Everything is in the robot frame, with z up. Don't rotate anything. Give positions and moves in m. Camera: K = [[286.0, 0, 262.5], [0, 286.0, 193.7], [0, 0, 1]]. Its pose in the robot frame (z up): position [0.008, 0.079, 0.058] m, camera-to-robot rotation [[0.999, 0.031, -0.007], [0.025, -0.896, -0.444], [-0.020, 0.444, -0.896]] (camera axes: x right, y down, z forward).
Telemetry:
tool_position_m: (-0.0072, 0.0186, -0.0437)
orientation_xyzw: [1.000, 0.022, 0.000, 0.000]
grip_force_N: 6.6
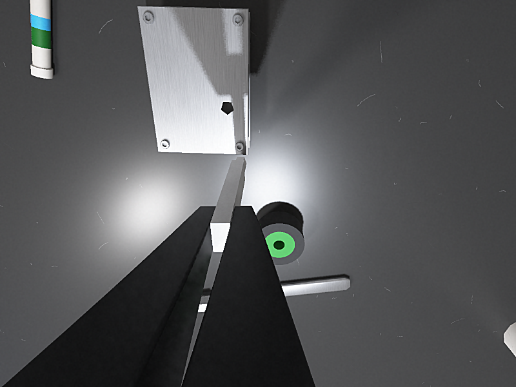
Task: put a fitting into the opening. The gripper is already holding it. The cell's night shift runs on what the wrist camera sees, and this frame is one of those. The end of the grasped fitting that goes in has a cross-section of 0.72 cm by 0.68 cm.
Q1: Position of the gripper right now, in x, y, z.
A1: (-0.0072, 0.0186, -0.0437)
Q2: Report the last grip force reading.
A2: 6.6 N
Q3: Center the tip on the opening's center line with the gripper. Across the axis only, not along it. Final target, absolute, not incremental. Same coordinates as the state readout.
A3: (-0.0154, 0.0501, -0.0437)
